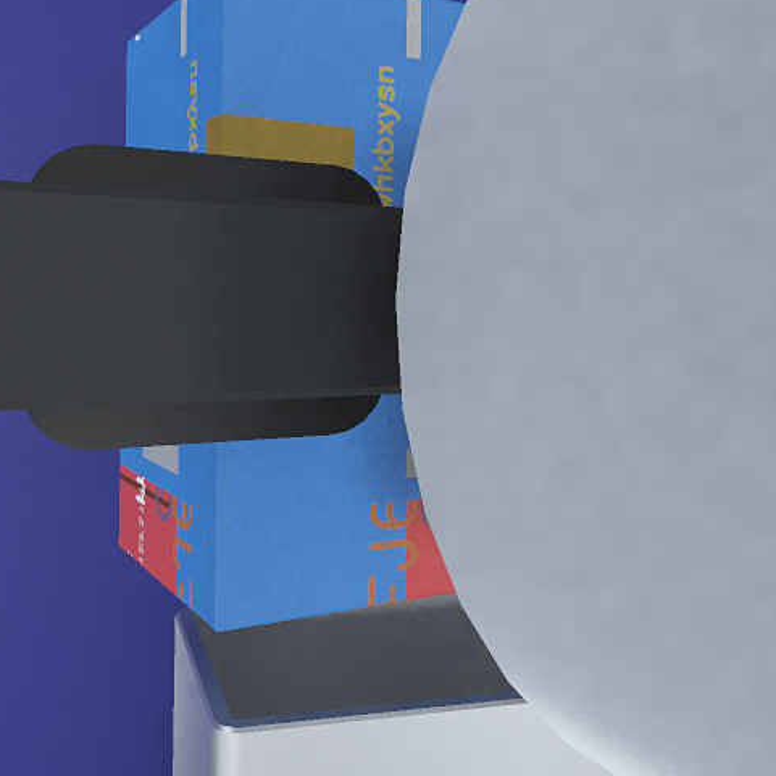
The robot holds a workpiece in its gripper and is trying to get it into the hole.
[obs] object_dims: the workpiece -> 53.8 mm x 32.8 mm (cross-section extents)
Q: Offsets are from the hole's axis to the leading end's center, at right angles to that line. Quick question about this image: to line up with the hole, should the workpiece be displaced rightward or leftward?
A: It should be displaced rightward.
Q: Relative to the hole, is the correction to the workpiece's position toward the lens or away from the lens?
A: Away from the lens
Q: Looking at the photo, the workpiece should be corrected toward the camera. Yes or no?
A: No
